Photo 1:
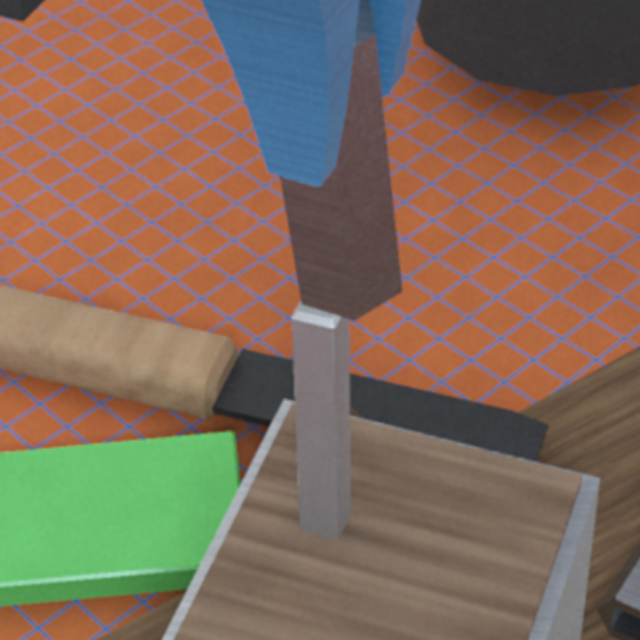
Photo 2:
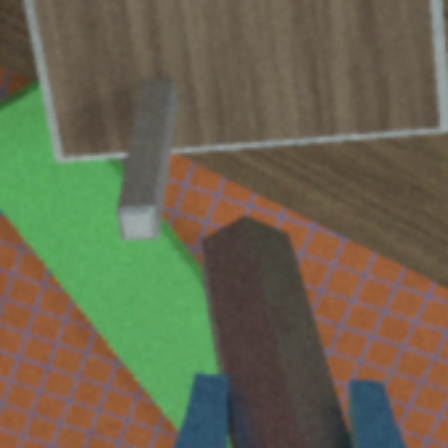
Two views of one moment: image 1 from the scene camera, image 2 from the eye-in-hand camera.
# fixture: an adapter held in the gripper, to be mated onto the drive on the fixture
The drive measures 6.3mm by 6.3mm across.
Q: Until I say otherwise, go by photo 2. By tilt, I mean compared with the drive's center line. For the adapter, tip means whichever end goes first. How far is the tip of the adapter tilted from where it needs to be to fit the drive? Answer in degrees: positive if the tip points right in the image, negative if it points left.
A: -9°
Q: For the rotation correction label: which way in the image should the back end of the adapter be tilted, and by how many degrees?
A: Left, 9°
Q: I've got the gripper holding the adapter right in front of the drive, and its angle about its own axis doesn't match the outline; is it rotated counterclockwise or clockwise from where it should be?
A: It's rotated 6° clockwise from where it should be.
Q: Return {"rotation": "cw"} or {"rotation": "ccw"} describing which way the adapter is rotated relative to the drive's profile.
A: {"rotation": "cw"}
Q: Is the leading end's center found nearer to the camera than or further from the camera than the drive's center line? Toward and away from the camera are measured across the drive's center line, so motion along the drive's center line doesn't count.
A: Nearer
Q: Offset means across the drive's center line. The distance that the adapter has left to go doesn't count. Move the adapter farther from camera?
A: Yes
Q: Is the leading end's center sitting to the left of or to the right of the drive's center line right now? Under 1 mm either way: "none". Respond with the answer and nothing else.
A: Right
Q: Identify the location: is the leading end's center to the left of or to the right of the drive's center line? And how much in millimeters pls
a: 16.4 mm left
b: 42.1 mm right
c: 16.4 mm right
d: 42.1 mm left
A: c
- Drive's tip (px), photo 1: (320, 303)
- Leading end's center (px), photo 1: (349, 277)
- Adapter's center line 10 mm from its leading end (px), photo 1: (341, 222)
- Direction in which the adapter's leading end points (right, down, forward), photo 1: [0.16, 0.64, 0.75]
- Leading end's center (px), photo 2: (245, 256)
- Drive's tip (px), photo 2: (137, 226)
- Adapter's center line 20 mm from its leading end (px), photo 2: (269, 360)
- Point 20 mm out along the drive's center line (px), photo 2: (123, 307)
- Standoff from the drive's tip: 24.9 mm
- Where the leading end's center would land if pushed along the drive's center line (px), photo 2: (247, 159)
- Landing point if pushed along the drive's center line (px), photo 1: (350, 420)
